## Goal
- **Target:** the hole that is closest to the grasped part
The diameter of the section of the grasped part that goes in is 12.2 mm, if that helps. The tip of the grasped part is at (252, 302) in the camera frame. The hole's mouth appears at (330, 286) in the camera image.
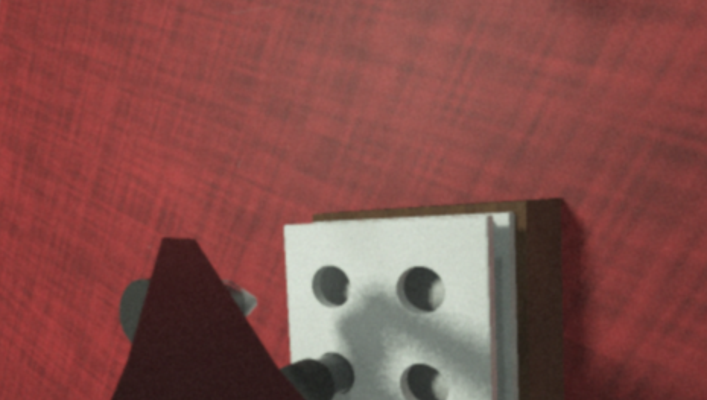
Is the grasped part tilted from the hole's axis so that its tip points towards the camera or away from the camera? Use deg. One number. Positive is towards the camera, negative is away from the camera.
-2.5
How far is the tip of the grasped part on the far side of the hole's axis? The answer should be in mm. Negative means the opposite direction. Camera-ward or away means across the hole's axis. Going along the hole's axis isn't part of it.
-0.5
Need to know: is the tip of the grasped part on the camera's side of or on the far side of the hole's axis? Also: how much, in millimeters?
camera's side, 0.5 mm
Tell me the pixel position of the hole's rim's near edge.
(349, 282)
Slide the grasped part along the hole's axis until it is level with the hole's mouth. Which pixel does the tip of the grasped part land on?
(331, 283)
